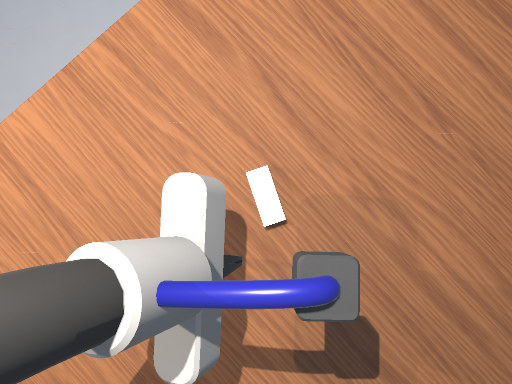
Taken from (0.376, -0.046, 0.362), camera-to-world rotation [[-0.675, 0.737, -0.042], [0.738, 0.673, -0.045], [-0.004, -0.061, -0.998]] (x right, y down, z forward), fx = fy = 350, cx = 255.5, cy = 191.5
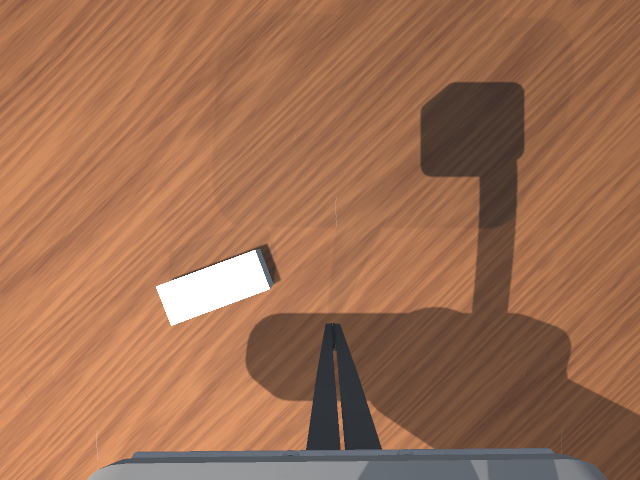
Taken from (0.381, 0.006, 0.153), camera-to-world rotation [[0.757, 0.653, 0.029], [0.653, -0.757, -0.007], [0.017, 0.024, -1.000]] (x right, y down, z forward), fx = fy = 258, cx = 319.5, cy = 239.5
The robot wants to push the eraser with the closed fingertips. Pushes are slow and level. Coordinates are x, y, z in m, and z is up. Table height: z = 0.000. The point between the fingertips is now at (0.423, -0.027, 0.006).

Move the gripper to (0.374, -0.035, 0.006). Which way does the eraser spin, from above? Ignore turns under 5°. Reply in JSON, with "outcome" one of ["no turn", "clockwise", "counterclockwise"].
{"outcome": "counterclockwise"}

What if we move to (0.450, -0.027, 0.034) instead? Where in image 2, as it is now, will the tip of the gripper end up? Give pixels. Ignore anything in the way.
(380, 384)

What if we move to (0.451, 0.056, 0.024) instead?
(485, 251)

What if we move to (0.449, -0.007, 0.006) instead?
(390, 329)

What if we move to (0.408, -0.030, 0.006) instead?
(309, 312)
